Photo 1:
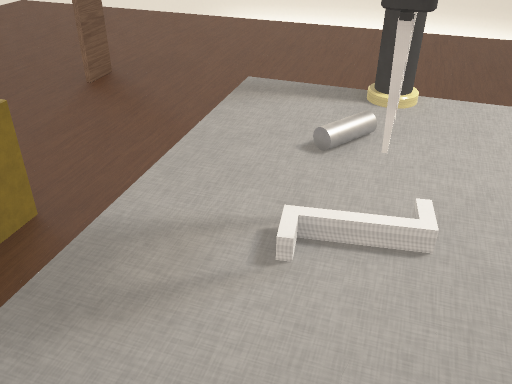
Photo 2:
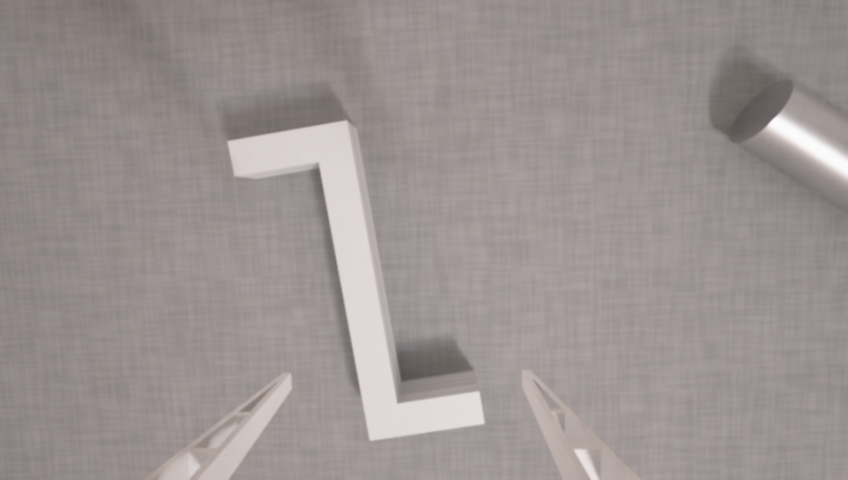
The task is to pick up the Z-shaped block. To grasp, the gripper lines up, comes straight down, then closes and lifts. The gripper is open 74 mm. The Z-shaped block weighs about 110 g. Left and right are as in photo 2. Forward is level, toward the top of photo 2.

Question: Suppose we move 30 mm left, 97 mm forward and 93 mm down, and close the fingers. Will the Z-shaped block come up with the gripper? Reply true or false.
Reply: false
